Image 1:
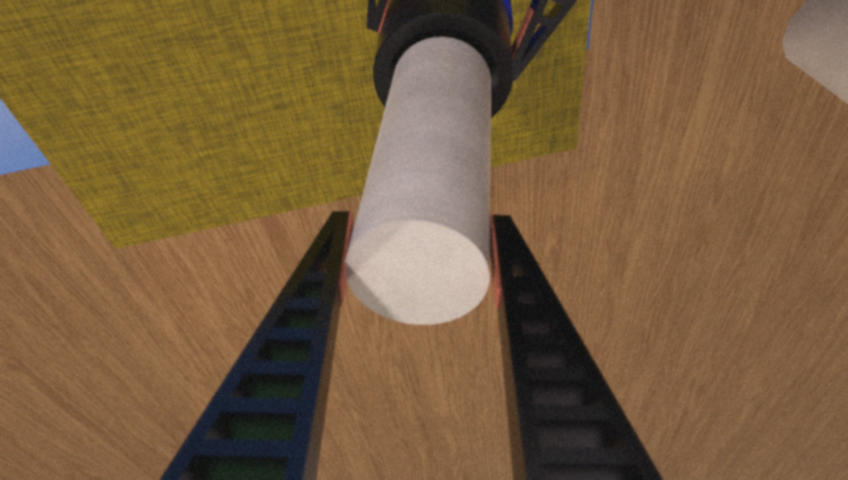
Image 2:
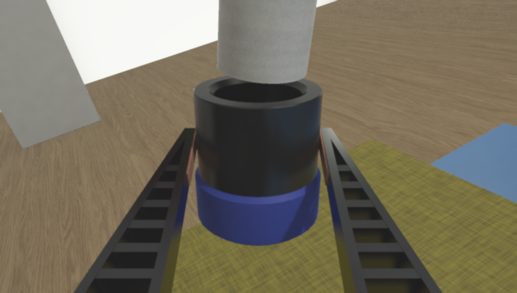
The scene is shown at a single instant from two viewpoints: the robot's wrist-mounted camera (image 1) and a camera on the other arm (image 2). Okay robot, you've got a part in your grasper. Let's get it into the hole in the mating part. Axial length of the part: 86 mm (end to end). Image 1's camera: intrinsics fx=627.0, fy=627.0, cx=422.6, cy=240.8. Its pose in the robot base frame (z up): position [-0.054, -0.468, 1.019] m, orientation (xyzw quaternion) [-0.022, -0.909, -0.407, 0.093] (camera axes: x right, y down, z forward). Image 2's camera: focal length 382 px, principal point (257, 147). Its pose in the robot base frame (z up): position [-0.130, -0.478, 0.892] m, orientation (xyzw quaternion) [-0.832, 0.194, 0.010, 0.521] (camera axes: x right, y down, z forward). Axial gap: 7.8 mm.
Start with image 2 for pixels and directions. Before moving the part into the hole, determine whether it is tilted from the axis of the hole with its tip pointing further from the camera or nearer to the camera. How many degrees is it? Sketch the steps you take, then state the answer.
If it were straight, the part would be seen about 78° from end-on
It's seen about 73° from end-on
Its tail end leans 78 - 73 = 5° nearer to the camera, so its tip points further from the camera
Answer: 5° further
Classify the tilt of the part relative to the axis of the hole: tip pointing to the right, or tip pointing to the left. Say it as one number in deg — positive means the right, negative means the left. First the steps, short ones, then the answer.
Tip at (261, 67)
20 mm back along its center line: (267, 6)
If it were straight, that would be at (262, 5)
The difference has a component of 5.0 px to the right
At about 3.14 px/mm, that's 5.0 / 3.14 = 1.6 mm
Its tail end leans asin(1.6 / 20) = 5° that way, so its tip points to the left
Answer: -5
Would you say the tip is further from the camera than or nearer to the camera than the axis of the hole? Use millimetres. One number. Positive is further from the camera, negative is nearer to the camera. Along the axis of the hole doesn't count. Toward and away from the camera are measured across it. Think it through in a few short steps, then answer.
Image 2: tip at (261, 67), hole at (257, 87)
Image 1: tip at (442, 84), hole at (442, 79)
Let g be the gap along the axis, d the offset away from image 2's camera, and s the offset to the right in image 2
s ≈ 1.4 mm
In image 2 it looks 6.7 mm out along the axis: 0.97 g + 0.26 d = 6.7
In image 1 it looks 1.4 mm out along the axis: 0.55 g + 0.78 d - 0.28 s = 1.4
Solving: g = 7.8 mm, d = -3.2 mm
Answer: -3.2
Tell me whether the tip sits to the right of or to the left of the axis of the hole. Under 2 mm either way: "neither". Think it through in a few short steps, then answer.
Tip at (261, 67), hole at (257, 87)
Gap along the axis ≈ 7.8 mm
Pushed straight in, it lands at (261, 90)
Its miss has a component of 3.8 px to the right
Scale that way ≈ 2.83 px/mm
Offset = 3.8 / 2.83 = 1.3 mm
Answer: neither
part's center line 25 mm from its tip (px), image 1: (436, 125)
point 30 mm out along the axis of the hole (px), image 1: (440, 137)
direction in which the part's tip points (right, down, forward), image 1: [0.09, -0.66, 0.75]
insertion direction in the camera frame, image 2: [0.00, 0.92, 0.40]
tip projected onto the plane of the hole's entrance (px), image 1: (442, 70)
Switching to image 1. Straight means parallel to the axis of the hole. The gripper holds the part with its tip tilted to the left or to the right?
The tip is tilted to the right.
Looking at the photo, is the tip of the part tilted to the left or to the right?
To the right.
